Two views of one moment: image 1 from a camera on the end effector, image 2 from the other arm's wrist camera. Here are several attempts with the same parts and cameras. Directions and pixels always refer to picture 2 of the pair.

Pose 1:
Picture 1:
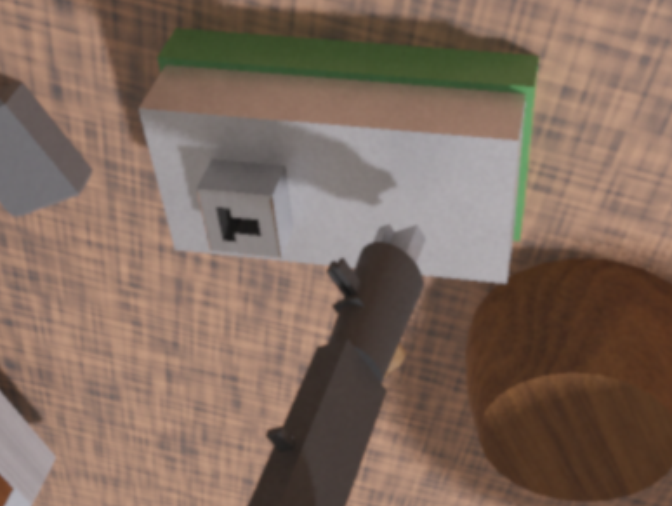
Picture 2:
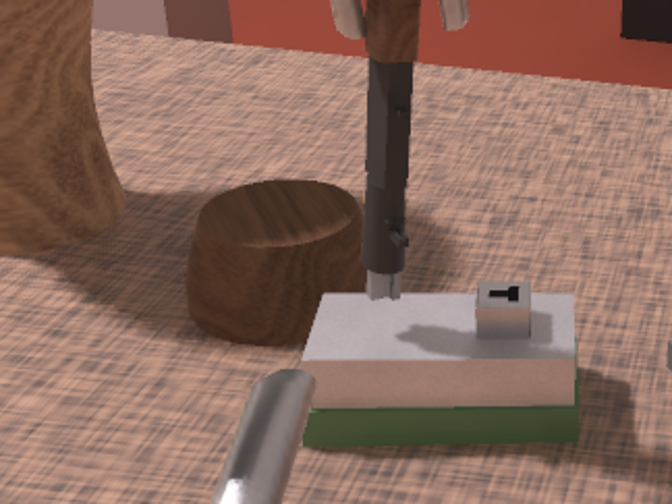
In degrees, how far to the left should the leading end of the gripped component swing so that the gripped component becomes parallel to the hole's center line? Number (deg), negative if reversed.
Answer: -4.7
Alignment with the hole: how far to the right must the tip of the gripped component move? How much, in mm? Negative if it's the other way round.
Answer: 27
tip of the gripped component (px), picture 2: [381, 295]
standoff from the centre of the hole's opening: 0 mm

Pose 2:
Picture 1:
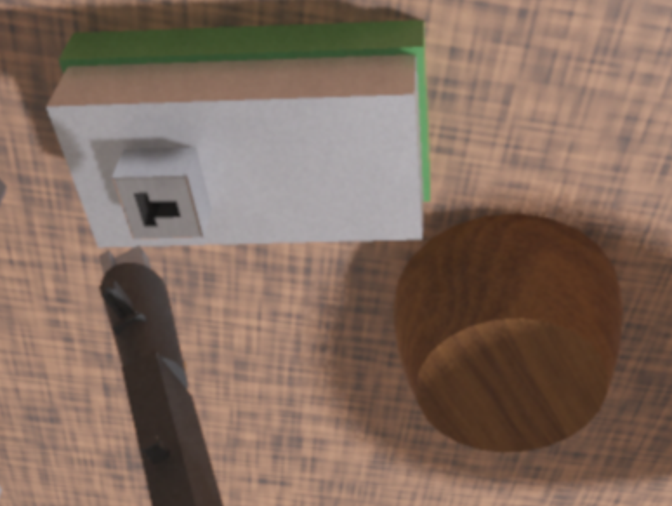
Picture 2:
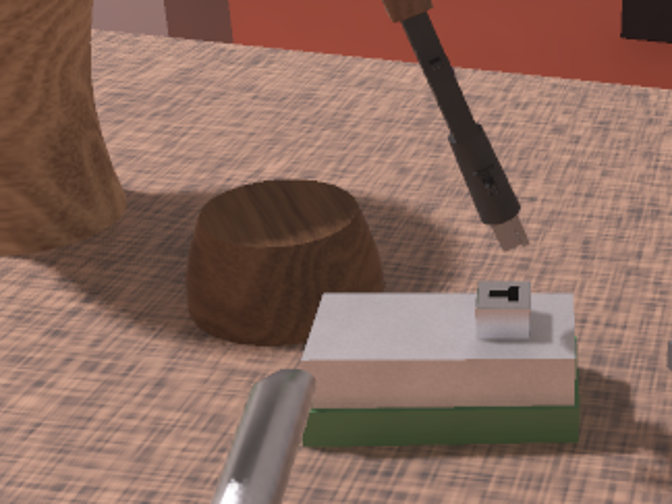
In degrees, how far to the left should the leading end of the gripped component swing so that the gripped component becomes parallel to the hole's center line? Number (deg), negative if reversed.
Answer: 21.1
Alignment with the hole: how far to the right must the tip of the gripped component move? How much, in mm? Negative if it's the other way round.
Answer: -2
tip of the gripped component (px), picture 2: [514, 244]
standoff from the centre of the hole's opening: 13 mm
